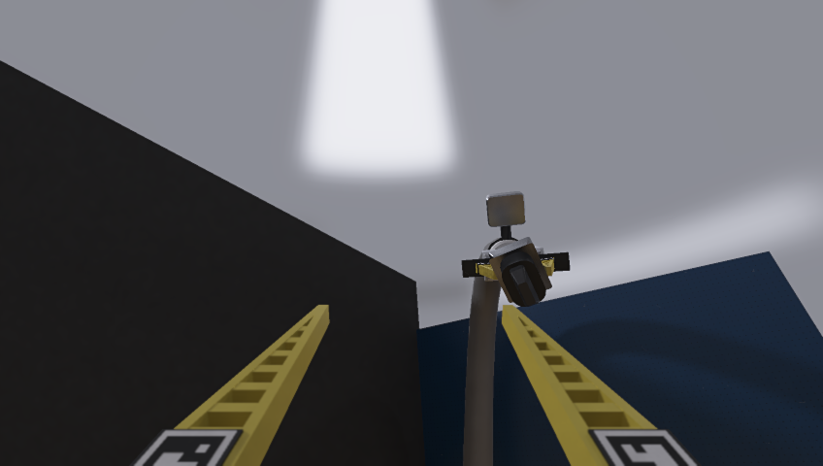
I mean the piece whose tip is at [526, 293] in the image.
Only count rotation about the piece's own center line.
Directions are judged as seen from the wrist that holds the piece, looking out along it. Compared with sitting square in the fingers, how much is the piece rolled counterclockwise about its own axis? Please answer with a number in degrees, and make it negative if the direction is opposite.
-19
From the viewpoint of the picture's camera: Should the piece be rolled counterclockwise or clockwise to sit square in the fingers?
Clockwise
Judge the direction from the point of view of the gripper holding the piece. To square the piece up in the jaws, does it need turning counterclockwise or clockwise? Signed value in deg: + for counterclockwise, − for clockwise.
19
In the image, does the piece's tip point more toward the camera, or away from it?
Toward
